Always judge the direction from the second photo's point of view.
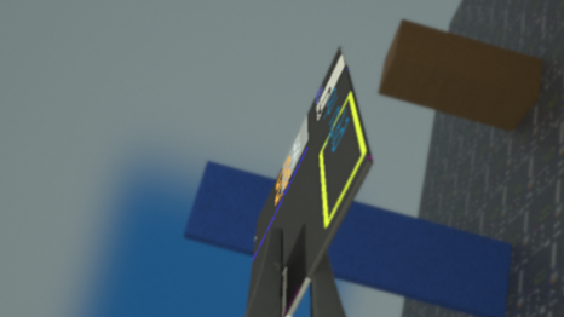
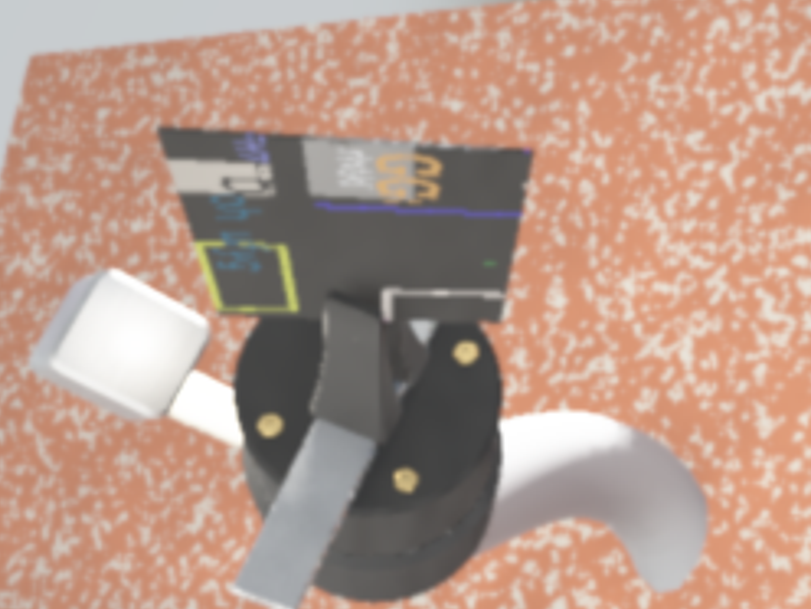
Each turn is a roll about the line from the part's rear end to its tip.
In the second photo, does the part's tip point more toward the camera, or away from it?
Toward
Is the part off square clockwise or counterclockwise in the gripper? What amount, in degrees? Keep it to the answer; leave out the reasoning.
23.8° counterclockwise
